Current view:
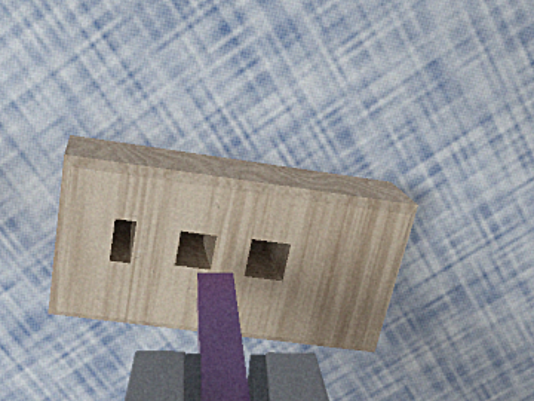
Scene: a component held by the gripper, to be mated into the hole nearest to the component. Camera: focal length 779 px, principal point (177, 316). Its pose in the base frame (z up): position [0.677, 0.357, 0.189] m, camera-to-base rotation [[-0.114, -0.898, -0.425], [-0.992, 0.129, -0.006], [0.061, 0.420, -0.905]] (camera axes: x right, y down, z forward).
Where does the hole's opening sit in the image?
(195, 251)
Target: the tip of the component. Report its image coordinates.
(214, 288)
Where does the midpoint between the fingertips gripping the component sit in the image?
(222, 389)
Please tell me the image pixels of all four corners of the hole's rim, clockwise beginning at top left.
(180, 231), (217, 236), (210, 270), (175, 265)
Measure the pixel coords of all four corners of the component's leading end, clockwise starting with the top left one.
(197, 271), (233, 272), (231, 305), (196, 304)
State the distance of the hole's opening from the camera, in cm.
17.8 cm
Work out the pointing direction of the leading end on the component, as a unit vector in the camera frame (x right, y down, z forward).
[0.01, -0.43, 0.90]
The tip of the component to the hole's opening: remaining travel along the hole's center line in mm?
18.6 mm
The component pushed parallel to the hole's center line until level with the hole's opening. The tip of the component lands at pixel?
(206, 256)
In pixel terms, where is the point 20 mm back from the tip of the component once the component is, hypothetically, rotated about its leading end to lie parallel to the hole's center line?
(226, 330)
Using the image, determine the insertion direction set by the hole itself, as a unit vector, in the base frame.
[0.00, 0.00, -1.00]
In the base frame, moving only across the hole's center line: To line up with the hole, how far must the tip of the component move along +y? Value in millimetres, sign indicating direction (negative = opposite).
2.2
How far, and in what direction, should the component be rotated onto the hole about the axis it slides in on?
9 degrees clockwise
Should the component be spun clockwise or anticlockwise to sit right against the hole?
clockwise
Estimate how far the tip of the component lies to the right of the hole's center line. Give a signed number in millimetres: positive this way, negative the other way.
1.9
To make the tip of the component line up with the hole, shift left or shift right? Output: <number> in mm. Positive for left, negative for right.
1.9
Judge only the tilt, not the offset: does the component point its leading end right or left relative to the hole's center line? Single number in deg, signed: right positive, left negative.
4
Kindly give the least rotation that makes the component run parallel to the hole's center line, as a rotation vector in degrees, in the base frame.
[4, 0, 0]
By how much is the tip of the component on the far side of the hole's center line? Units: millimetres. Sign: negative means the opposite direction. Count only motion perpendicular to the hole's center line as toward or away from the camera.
2.0
